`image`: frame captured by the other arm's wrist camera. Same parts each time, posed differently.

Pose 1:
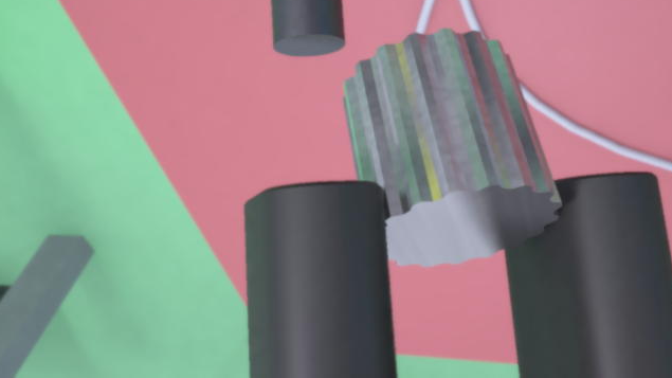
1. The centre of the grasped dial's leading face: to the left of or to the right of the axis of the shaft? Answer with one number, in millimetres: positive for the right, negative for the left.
+14
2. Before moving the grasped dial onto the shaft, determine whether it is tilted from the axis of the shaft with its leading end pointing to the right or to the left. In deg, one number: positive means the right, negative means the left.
-6
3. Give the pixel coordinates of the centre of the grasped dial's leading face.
(425, 82)
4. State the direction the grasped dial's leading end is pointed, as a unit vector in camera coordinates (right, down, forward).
[-0.14, -0.82, 0.56]

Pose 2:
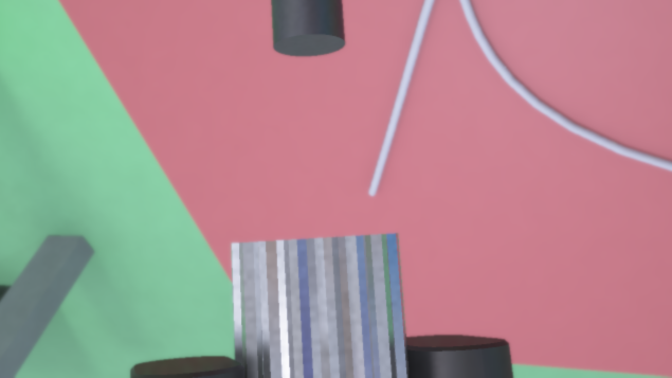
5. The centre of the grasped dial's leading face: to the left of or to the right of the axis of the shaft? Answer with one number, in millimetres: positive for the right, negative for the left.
-1
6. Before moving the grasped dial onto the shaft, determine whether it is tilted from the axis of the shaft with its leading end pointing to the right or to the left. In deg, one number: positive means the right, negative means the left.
0
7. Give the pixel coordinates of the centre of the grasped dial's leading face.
(315, 238)
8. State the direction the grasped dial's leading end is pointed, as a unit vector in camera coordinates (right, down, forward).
[-0.06, -0.98, 0.20]

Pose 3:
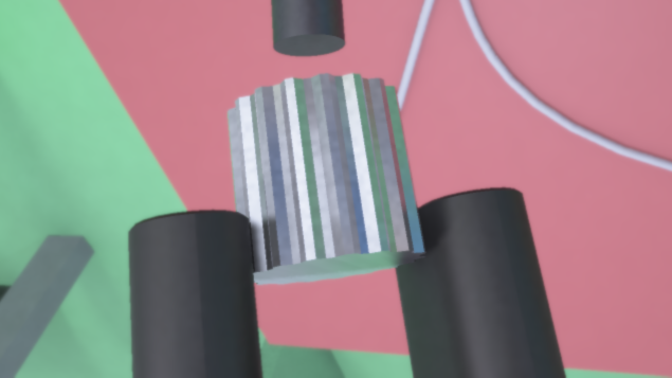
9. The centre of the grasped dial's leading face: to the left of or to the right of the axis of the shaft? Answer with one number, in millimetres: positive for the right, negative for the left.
0
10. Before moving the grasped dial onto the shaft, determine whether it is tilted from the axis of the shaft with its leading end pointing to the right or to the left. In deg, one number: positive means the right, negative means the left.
-4
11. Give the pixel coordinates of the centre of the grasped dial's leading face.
(313, 107)
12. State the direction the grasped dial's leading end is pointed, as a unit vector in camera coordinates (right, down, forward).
[-0.14, -0.93, 0.36]

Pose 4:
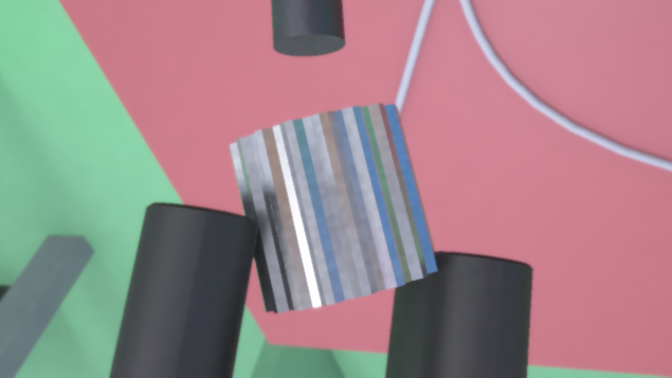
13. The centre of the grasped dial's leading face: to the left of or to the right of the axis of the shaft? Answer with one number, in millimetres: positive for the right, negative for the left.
0
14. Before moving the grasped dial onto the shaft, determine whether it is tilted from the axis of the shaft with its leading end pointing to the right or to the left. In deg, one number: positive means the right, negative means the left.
-10
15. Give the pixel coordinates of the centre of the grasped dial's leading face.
(314, 127)
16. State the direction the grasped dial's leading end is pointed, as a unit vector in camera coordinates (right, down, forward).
[-0.24, -0.96, 0.17]

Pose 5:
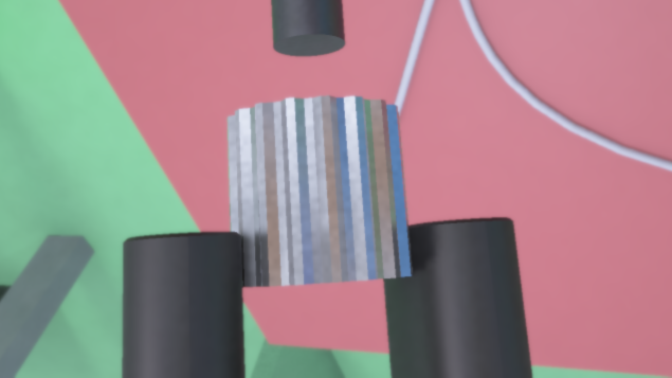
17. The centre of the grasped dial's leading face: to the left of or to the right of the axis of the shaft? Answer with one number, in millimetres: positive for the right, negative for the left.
0
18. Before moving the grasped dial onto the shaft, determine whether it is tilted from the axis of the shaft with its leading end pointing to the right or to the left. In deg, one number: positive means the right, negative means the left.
0
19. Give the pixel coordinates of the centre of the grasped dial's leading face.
(313, 116)
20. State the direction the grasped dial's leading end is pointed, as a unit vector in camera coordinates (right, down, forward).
[-0.06, -0.97, 0.24]

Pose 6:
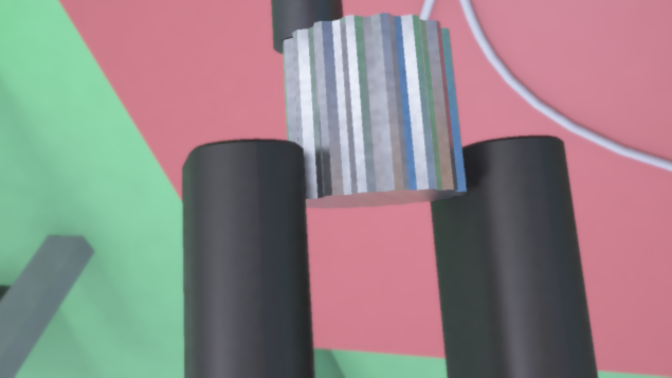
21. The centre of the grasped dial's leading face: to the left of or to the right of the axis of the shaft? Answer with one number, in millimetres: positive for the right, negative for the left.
+7
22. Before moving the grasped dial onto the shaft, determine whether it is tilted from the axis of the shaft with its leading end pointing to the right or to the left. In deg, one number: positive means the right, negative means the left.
0
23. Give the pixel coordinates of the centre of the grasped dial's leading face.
(365, 42)
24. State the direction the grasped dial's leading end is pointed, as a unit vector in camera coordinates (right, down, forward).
[-0.06, -0.97, 0.24]

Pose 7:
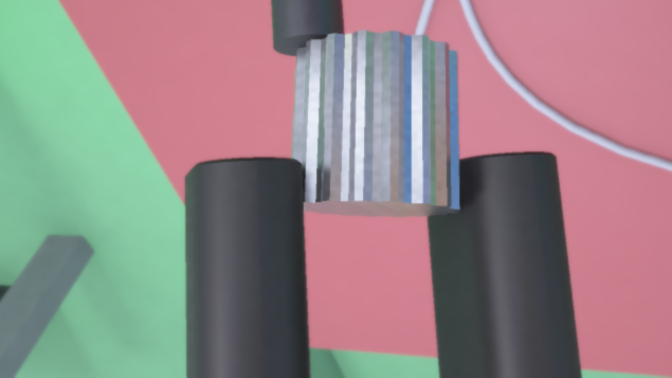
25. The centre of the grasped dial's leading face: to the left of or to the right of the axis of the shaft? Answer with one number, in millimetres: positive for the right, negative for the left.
+8
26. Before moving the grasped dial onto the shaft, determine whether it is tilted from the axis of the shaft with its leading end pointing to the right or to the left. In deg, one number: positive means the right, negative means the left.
+5
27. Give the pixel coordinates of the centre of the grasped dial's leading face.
(376, 57)
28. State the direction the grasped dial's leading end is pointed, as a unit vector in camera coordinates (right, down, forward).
[0.03, -0.97, 0.25]

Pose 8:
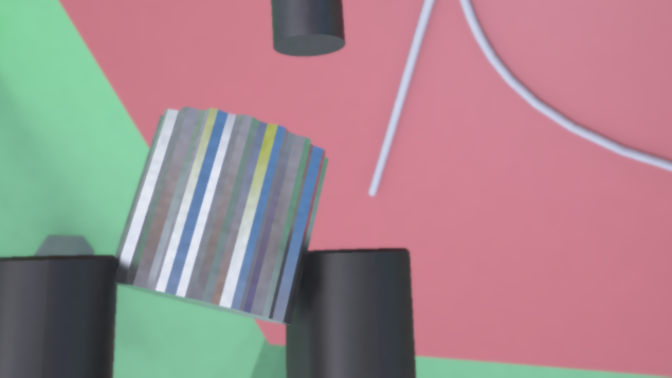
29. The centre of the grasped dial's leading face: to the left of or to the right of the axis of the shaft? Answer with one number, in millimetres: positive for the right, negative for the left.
-8
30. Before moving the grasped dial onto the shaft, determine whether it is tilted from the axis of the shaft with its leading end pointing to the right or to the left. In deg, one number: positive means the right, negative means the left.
+16
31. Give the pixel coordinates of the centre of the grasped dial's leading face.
(244, 140)
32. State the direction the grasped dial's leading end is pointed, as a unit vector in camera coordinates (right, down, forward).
[0.21, -0.91, 0.35]
